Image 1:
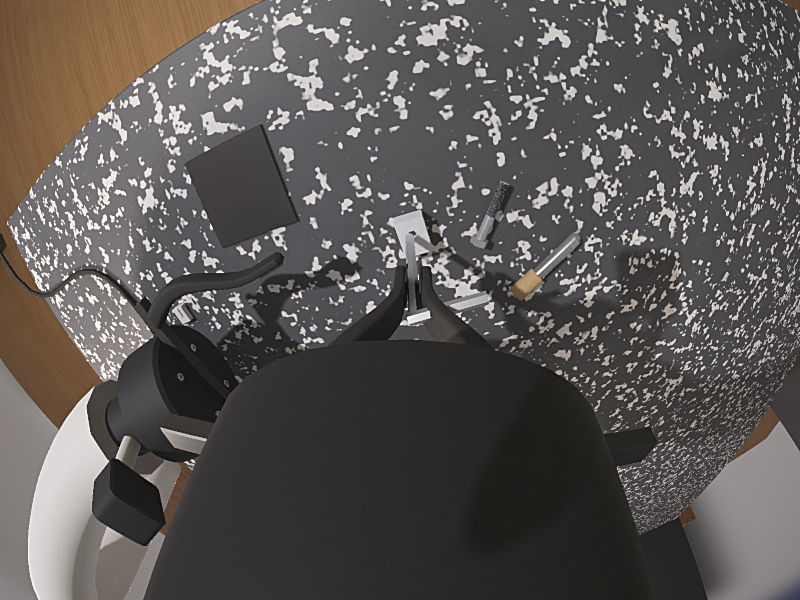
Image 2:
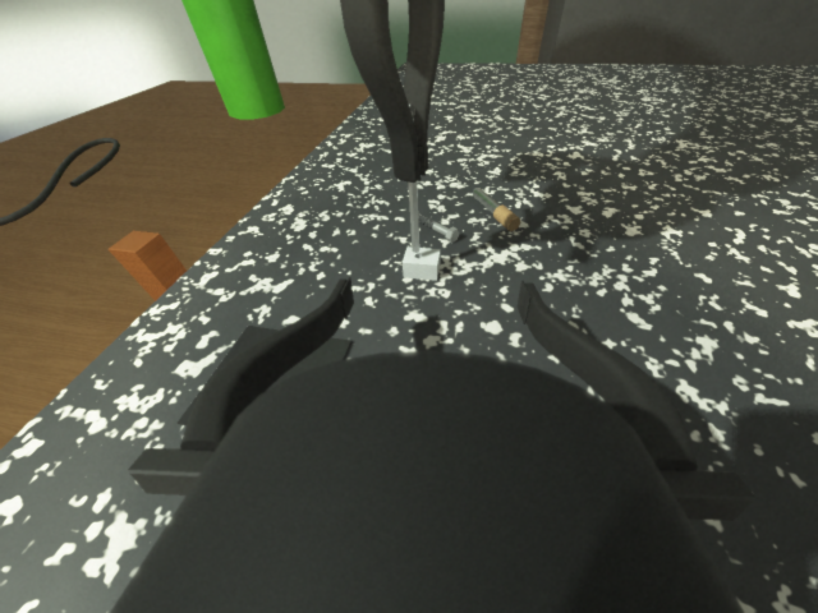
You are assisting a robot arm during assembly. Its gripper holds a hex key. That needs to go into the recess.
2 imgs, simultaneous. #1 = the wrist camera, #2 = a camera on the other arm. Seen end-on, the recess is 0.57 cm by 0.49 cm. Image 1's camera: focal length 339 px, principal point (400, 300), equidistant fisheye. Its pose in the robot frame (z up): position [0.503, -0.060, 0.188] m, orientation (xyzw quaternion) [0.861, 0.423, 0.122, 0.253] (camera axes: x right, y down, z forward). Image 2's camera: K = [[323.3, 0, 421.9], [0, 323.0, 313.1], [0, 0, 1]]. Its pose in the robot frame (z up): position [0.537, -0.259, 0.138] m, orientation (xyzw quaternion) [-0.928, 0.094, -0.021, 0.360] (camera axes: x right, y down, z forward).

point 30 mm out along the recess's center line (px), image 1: (414, 258)
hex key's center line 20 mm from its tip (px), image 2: (414, 222)
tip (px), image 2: (416, 250)
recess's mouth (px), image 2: (418, 255)
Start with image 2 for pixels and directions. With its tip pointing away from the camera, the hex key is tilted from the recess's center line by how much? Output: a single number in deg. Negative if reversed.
-0.4
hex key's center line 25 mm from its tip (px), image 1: (410, 256)
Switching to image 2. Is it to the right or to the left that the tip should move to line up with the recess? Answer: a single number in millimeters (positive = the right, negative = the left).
2
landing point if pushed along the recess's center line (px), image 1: (409, 233)
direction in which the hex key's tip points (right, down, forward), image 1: [0.00, -0.54, 0.84]
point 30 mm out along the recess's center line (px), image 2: (416, 212)
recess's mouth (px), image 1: (412, 235)
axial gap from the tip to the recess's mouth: 5 mm
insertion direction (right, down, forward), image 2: [0.03, 0.67, 0.74]
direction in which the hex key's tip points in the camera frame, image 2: [0.02, 0.68, 0.74]
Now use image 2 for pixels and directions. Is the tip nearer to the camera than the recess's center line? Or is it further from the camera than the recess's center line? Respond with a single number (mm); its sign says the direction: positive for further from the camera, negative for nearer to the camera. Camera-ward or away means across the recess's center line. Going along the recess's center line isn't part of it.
-1
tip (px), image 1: (409, 237)
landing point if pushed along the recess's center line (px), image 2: (416, 257)
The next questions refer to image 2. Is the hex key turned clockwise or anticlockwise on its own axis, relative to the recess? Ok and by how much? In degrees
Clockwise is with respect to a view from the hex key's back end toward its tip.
Hard to tell from this view: probably between 11.0 degrees clockwise and 18.0 degrees anticlockwise. I'd look again from closer, or from another side.
